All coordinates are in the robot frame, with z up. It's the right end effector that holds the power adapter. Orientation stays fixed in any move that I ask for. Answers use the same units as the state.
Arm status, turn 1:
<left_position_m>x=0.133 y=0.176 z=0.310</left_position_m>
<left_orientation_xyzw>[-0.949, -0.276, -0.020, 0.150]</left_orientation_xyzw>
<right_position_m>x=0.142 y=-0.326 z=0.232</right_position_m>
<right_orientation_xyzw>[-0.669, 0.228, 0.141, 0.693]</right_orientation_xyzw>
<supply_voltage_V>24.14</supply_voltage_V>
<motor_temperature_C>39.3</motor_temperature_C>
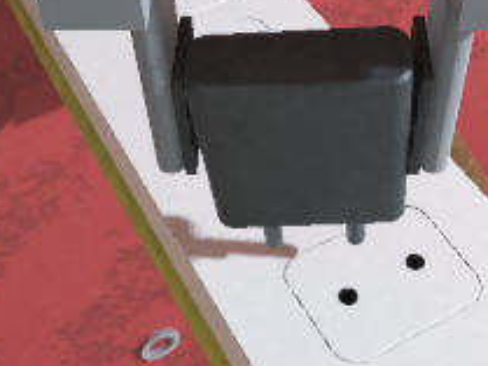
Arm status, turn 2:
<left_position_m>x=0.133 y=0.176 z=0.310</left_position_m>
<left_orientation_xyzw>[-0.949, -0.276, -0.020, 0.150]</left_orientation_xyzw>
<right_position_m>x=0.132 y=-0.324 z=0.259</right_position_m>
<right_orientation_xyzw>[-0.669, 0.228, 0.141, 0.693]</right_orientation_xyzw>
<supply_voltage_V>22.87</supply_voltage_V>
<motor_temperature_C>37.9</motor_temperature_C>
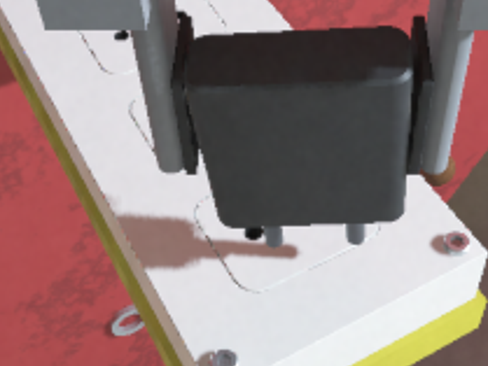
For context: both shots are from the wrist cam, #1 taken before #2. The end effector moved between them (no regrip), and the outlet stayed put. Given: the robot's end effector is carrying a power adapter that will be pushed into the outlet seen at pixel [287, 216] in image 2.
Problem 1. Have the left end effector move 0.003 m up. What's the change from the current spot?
x=0.000 y=0.000 z=0.003
